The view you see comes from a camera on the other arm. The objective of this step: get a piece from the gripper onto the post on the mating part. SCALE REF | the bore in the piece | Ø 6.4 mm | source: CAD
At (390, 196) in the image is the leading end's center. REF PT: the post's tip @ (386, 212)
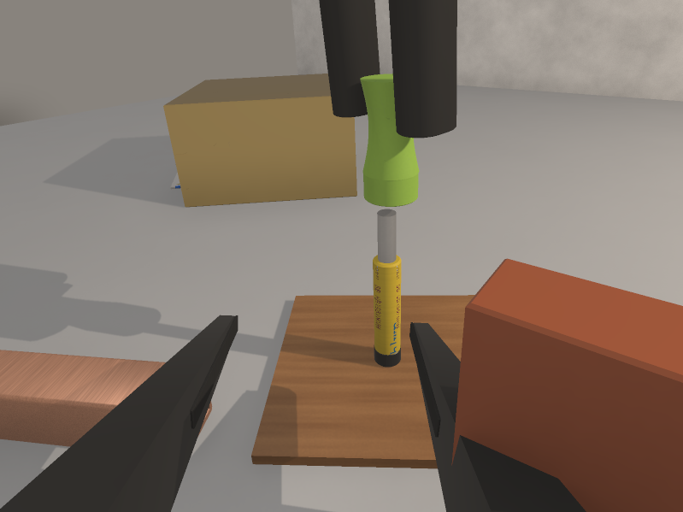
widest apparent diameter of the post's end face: 19 px
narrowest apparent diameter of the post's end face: 8 px
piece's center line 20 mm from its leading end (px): (390, 132)
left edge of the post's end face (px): (377, 212)
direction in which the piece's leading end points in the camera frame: [0.04, 0.90, 0.43]
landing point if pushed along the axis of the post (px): (390, 210)

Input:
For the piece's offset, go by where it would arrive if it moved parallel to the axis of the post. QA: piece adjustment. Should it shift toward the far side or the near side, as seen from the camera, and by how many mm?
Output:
Near side, 2 mm

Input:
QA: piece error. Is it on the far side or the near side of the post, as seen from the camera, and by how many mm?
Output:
Far side, 2 mm

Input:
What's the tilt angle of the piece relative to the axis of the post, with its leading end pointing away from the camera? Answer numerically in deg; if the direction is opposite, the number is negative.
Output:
0
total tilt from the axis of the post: 0°
